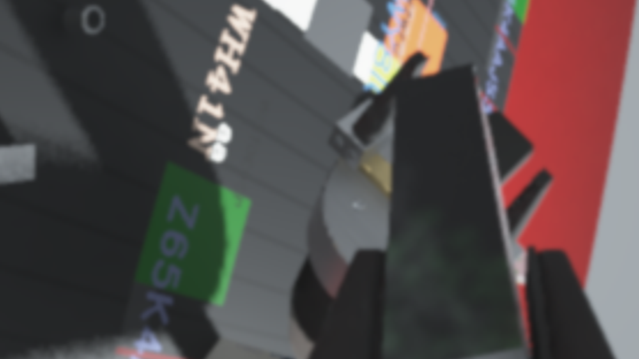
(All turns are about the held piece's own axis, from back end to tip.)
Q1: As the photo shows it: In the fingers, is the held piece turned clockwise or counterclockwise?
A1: Counterclockwise
